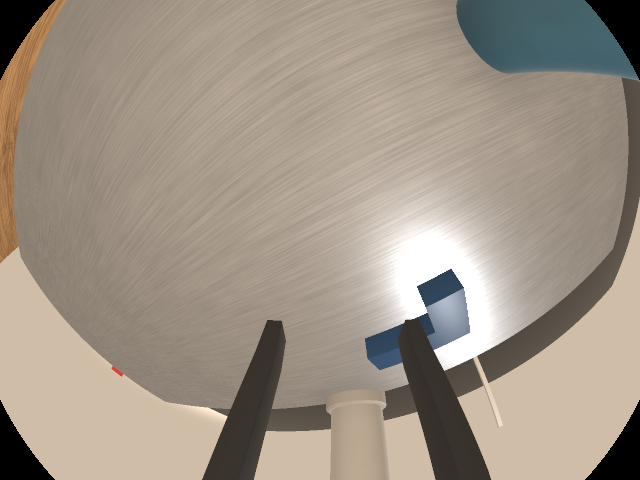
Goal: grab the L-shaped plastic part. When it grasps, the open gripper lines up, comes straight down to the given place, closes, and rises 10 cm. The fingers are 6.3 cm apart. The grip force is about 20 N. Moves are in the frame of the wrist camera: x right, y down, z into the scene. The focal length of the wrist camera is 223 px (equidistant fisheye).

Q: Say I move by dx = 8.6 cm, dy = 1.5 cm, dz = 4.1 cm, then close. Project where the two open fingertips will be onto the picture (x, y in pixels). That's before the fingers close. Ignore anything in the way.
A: [407, 324] and [473, 316]

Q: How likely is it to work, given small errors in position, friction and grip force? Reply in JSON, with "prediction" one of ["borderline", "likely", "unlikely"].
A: {"prediction": "borderline"}

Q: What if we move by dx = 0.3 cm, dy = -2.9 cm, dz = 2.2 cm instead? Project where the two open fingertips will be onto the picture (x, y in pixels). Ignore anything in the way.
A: [293, 273] and [396, 273]

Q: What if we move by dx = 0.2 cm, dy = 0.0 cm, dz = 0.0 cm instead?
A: [288, 331] and [404, 330]

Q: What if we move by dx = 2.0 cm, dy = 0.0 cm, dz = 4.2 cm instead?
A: [321, 308] and [406, 306]

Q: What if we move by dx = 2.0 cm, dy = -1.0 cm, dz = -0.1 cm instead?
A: [321, 315] and [435, 310]
